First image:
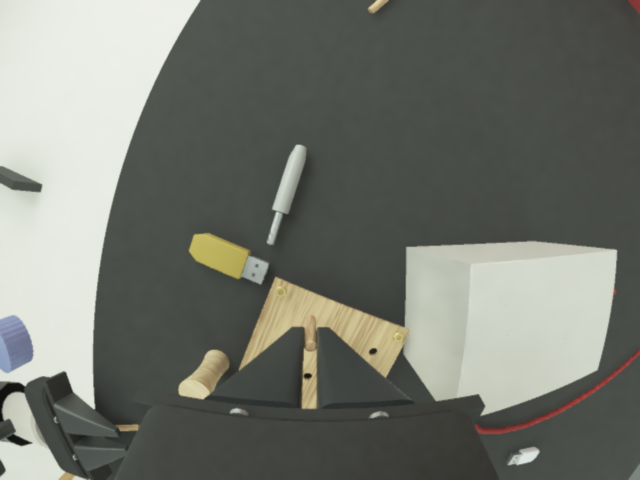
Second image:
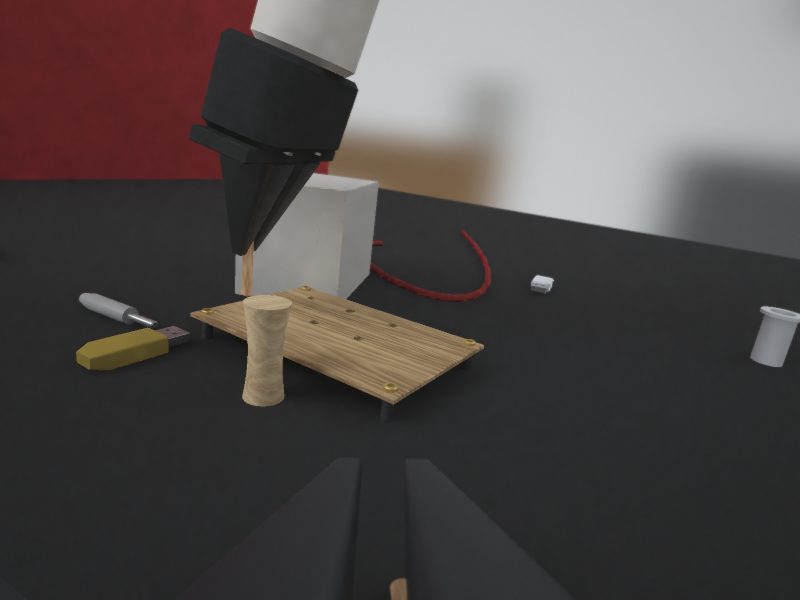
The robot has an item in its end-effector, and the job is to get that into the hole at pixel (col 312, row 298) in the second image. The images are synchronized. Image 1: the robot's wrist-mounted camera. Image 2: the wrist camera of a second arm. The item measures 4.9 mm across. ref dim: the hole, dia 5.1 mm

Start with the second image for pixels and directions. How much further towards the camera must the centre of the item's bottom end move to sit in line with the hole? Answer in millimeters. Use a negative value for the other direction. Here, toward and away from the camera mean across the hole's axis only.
-22.6
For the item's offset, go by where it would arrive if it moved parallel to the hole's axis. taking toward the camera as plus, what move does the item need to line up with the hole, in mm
-22.6 mm
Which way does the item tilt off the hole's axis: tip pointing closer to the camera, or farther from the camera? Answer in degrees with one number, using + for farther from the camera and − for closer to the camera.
-0.1
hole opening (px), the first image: (373, 352)
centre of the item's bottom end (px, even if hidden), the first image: (310, 318)
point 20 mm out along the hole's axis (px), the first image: (381, 369)
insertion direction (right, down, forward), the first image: [-0.02, -0.06, 1.00]
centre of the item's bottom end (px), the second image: (246, 295)
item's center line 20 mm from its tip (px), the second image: (247, 256)
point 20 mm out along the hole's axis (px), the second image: (314, 263)
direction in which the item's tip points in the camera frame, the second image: [-0.11, 0.95, 0.29]
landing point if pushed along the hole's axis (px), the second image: (246, 308)
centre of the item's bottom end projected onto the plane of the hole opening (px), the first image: (310, 314)
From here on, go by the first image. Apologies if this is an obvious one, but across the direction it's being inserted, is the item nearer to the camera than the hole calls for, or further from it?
nearer
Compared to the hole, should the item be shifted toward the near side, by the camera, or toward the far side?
Toward the far side, 30.5 mm.
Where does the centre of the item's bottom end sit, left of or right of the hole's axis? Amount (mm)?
left, 26.5 mm
